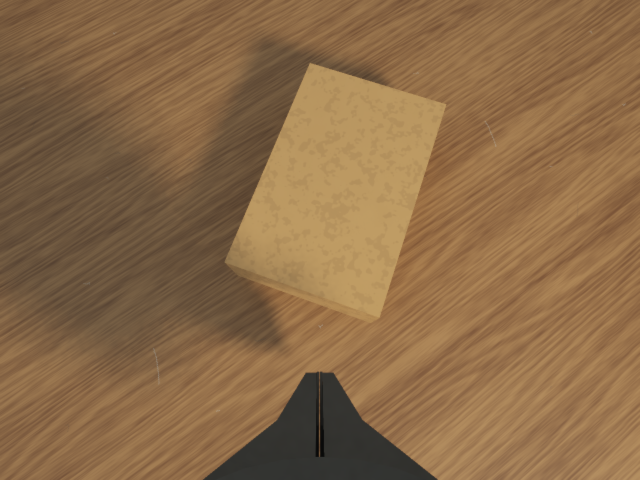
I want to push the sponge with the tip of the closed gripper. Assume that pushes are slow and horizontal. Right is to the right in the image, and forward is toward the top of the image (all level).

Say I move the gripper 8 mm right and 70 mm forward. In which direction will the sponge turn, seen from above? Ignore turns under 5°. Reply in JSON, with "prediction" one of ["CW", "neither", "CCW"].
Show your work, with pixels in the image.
The push goes from [319, 388] to [337, 220].
In the image, it goes mostly up.
The center of mass is at [340, 191]. Projected to the push's height, it's at [340, 184].
The push's line passes through the center of mass.
Pushing up, through the center of mass, slides it with almost no turn.
Answer: {"prediction": "neither"}
